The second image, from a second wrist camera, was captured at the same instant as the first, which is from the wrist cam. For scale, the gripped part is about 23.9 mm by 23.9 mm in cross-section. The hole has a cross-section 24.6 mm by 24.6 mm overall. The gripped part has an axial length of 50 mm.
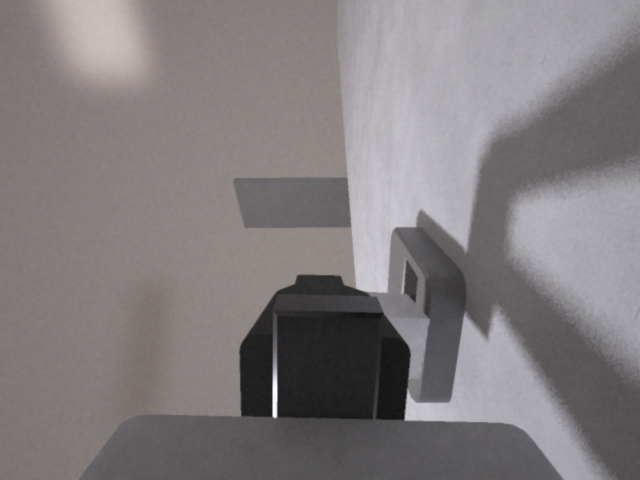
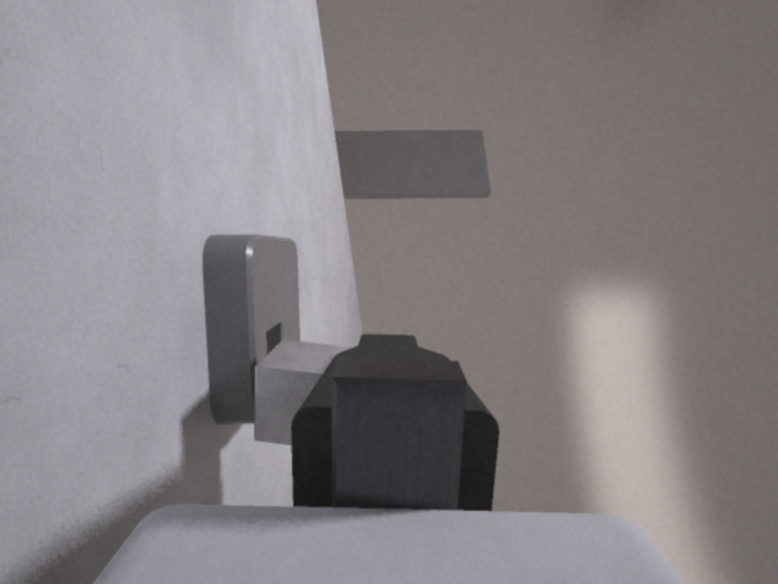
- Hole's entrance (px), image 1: [408, 290]
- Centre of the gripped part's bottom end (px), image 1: [413, 333]
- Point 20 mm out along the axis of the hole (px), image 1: [367, 290]
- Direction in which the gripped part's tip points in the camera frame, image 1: [0.99, 0.07, 0.10]
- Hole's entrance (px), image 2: [276, 357]
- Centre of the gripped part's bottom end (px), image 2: [268, 386]
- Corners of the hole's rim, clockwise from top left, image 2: [266, 333], [282, 322], [284, 377], [269, 397]
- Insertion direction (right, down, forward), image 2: [-1.00, 0.01, -0.01]
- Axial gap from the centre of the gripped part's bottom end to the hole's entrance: 6.7 mm
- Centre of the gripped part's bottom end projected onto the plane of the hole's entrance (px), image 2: [247, 386]
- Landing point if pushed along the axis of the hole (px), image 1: [430, 333]

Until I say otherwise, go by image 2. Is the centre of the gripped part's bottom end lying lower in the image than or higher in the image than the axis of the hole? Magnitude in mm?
Lower, 10.2 mm

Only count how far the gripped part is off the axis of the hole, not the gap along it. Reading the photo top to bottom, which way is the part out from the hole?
Toward the bottom

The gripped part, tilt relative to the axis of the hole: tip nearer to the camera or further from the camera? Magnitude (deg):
Further, 2.8°

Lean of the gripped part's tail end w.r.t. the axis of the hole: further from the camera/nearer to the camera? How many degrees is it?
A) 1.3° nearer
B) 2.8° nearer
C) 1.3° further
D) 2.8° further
B

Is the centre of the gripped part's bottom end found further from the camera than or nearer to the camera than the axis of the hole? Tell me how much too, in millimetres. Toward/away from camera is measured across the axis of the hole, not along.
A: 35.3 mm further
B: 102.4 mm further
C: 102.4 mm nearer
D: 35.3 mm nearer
D

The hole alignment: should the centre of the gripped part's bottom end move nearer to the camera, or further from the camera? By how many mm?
Further, 35.3 mm

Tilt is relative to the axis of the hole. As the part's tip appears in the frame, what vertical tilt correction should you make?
Tip tilted down

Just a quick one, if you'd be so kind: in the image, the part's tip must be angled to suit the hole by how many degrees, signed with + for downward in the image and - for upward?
+7.1°

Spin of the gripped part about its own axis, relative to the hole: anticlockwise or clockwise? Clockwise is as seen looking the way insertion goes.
Anticlockwise

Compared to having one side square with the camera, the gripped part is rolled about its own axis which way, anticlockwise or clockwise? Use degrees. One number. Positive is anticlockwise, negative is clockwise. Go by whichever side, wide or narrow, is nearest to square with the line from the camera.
26.9

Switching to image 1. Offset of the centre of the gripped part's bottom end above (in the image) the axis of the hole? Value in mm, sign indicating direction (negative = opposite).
-18.6

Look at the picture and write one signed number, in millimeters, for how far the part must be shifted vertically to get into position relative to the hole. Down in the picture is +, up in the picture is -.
-18.6 mm
